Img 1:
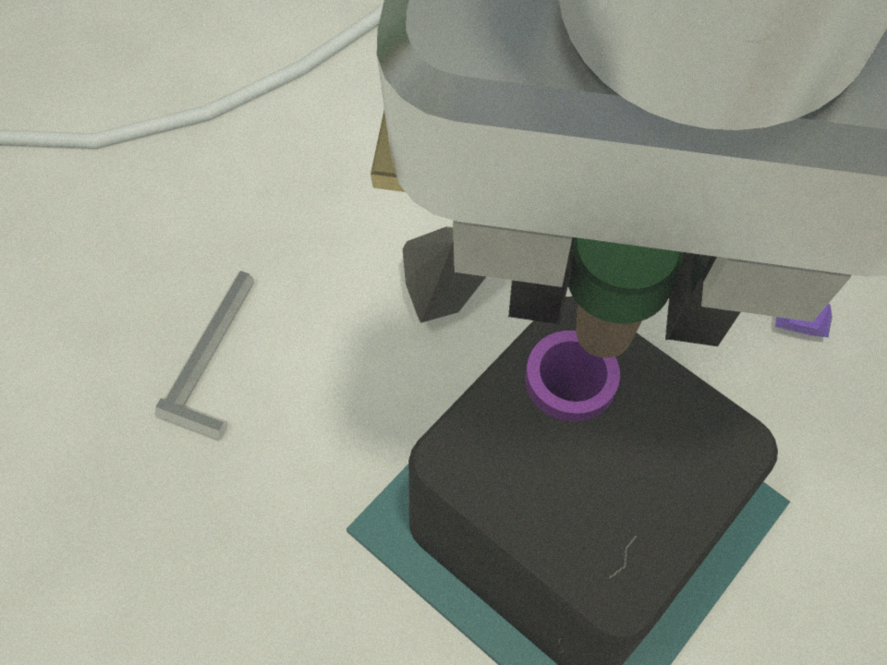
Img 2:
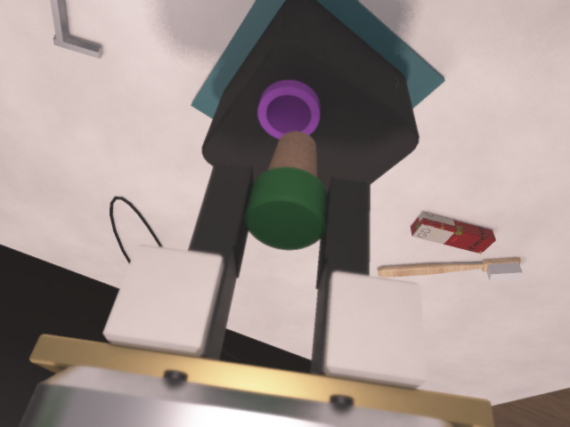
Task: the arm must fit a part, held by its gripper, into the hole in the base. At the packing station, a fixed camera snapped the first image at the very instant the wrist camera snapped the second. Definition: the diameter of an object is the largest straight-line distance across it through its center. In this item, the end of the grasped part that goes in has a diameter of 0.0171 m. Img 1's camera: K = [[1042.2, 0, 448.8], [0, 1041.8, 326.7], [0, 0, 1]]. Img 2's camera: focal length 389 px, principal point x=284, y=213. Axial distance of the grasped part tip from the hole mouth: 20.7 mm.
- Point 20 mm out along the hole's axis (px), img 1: x=584, y=334
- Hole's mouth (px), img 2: x=288, y=115
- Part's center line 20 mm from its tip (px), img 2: x=290, y=184
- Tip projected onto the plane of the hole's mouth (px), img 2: x=300, y=115
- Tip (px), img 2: x=296, y=147
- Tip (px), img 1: x=604, y=333
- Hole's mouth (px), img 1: x=573, y=370
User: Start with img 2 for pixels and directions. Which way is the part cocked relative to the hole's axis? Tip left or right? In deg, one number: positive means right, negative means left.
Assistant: 1
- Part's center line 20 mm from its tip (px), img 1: x=615, y=290
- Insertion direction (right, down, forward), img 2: [0.09, -0.73, 0.68]
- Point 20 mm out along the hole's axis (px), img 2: x=283, y=146
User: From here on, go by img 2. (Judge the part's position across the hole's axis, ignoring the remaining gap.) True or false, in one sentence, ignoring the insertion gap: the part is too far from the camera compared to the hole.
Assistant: False, it is not too far from the camera.
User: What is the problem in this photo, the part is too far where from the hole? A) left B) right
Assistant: B
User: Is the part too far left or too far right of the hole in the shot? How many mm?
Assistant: Right, 4.7 mm
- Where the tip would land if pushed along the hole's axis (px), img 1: x=591, y=371
